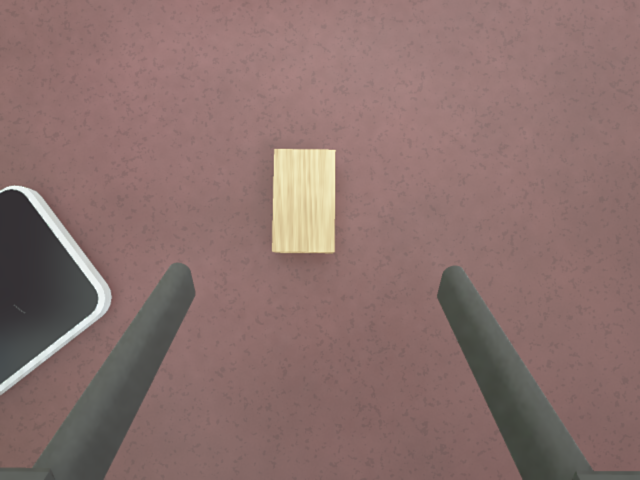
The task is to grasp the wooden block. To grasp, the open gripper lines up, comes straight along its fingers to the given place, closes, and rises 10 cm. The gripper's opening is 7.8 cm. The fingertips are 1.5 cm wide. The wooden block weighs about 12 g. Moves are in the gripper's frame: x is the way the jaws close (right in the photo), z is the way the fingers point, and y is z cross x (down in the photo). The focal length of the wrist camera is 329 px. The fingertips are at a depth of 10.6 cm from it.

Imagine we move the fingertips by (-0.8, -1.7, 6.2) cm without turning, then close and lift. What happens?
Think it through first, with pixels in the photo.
Open fingertips: (215, 166) and (386, 168)
Their height above the table: 1.7 cm
Way in: clear.
The fingers overlap it by 0.2 cm from their tips.
They meet a corner or a slope.
That's too steep for friction to hold.
Answer: It slips out as the fingers close.

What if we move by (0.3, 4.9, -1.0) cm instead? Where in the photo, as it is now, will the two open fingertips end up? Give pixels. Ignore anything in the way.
(218, 402) and (429, 403)
